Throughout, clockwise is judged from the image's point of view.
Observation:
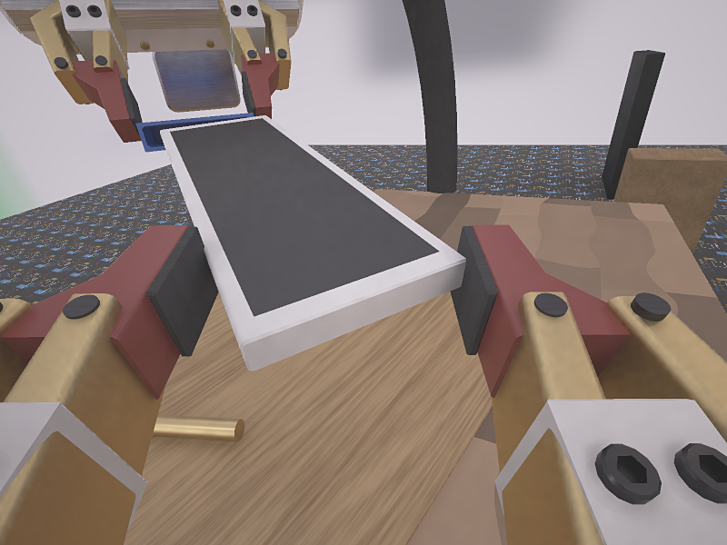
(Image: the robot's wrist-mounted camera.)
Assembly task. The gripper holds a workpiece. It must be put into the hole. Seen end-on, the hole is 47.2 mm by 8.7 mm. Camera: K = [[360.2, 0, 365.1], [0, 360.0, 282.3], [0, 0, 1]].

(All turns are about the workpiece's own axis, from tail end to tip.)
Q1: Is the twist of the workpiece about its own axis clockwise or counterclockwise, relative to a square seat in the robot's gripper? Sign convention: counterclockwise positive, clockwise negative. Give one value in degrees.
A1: +1
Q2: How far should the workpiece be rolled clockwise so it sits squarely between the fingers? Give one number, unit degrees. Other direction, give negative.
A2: +1
